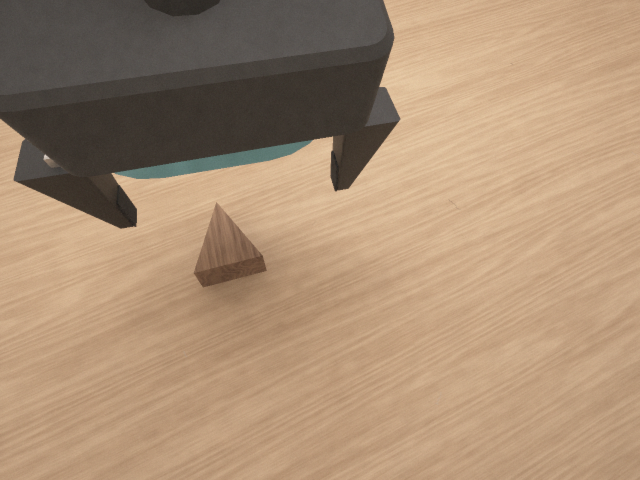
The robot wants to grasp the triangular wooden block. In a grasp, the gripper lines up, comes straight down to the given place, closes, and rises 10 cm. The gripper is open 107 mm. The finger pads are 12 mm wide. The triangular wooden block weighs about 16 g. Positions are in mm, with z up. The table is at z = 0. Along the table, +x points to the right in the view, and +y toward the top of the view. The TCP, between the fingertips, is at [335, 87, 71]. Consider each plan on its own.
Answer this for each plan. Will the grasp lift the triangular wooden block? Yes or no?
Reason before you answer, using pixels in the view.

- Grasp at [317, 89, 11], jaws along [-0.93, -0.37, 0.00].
Open fingertips: [150, 275] and [301, 225]
Their height above the table: 11 mm
Way in: clear.
The fingers overlap it by 12 mm from their tips.
Width at the pads: 33 mm
Once gripped, the pads press on it about 25° from head-on.
Weight: about 16 g
Center of mass: [227, 250], 1 mm horizontally from the middle of where it's gripped
The pads can hold that.
Answer: Yes

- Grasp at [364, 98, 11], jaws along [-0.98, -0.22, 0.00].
Open fingertips: [219, 252] and [370, 224]
Their height above the table: 11 mm
Way in: a finger hits the triangular wooden block at [215, 251].
Answer: No
